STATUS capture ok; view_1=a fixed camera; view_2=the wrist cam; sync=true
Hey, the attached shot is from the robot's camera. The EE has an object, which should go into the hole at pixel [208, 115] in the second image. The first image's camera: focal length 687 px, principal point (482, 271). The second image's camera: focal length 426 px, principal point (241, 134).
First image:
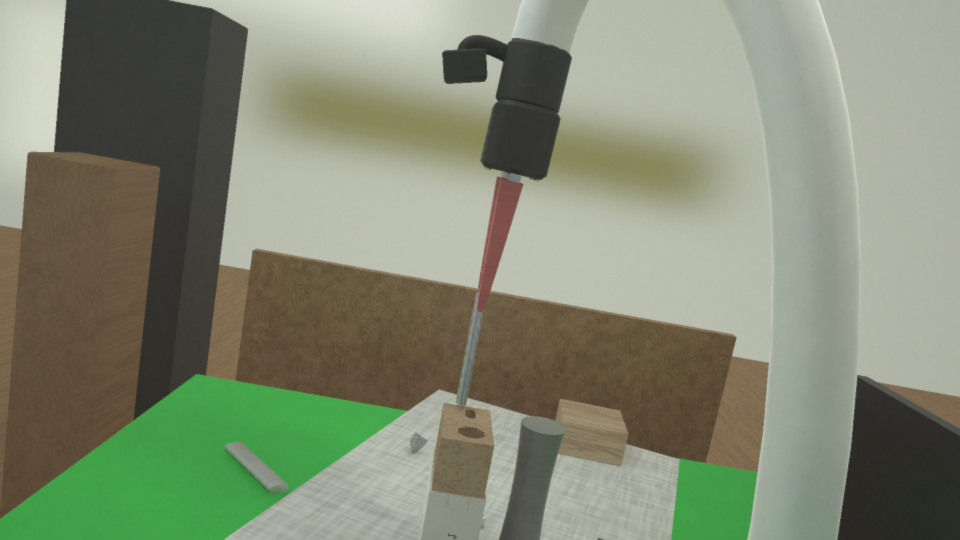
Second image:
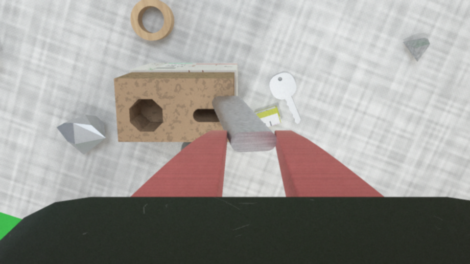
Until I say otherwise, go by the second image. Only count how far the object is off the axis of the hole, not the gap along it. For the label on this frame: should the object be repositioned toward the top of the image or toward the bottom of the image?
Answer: Bottom
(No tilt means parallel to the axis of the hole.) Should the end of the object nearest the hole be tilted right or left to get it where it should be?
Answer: right
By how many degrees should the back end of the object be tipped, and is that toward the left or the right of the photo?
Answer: 8°, toward the left.
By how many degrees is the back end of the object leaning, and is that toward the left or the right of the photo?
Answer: 8°, toward the right.
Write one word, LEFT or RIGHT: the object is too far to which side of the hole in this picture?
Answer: RIGHT
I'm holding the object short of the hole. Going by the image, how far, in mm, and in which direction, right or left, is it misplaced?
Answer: 13 mm, right
